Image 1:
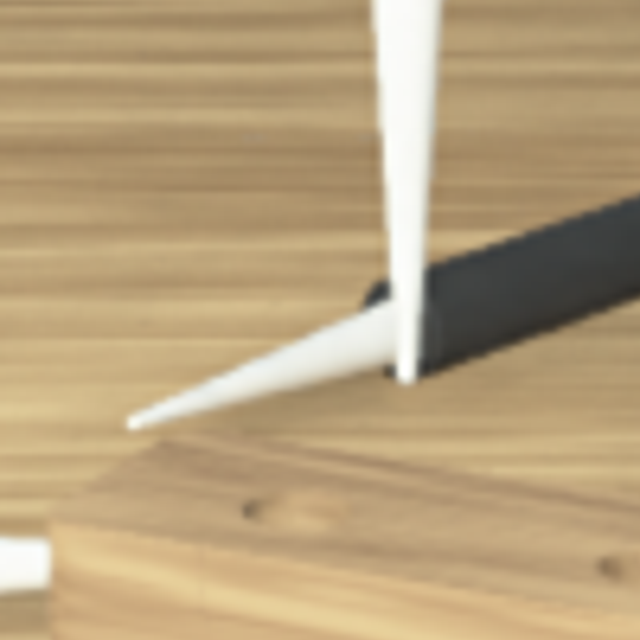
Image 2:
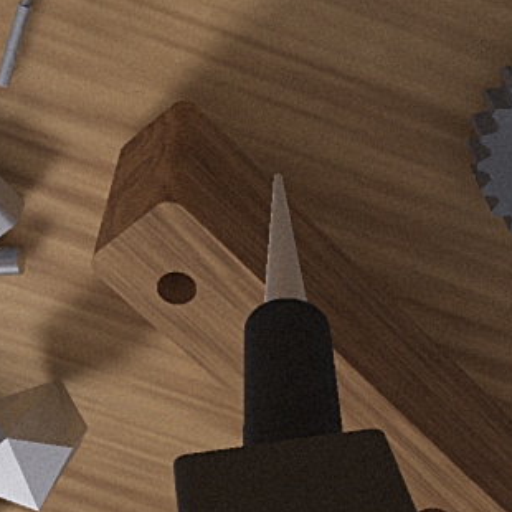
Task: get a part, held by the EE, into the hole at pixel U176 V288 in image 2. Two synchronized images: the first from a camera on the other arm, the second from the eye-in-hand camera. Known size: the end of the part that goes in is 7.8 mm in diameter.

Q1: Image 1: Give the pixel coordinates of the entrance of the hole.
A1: (297, 510)
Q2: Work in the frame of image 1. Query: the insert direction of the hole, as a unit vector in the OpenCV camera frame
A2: [-0.01, 0.95, 0.32]
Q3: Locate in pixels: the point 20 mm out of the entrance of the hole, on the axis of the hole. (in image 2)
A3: (169, 348)
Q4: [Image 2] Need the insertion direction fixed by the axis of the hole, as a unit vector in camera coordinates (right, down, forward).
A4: [0.10, -0.45, 0.89]
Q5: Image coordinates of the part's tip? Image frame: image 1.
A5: (407, 378)
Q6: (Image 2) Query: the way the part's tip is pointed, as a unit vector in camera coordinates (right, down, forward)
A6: [0.10, -0.45, 0.89]
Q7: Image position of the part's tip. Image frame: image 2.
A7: (278, 176)
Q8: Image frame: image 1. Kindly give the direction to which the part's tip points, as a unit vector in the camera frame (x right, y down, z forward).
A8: [-0.01, 0.95, 0.32]
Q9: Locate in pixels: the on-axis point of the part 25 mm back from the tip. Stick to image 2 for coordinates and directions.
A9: (282, 245)
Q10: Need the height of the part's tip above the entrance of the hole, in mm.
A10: 0.2
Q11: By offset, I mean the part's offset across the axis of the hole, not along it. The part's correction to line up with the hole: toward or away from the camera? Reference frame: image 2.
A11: Away
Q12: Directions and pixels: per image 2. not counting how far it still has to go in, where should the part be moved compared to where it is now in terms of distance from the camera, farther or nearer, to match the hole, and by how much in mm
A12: farther, 29.4 mm
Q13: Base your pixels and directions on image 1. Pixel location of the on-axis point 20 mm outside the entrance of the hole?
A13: (296, 266)
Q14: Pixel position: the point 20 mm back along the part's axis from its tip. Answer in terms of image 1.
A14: (408, 153)
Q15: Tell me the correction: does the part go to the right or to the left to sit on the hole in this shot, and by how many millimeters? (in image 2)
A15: To the left, 20.4 millimeters
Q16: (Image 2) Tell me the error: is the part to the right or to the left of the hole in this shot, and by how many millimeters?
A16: To the right, 20.4 millimeters
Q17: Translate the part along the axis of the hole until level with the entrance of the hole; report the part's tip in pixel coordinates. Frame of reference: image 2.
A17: (278, 176)
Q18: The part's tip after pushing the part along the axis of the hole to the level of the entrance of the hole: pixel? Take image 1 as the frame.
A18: (407, 379)
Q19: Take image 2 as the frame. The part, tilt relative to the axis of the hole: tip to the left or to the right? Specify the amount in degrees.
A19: 0°
